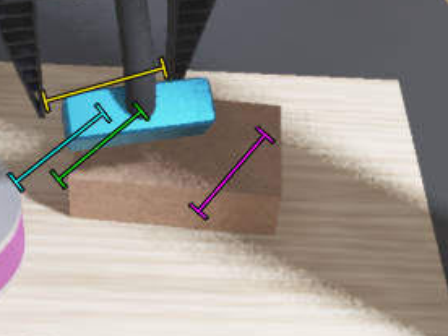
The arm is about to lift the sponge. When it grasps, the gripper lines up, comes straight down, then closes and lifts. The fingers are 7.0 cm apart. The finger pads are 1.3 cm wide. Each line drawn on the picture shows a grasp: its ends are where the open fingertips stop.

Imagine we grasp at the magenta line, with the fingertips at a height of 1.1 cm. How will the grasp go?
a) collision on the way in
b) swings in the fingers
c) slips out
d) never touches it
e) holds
a
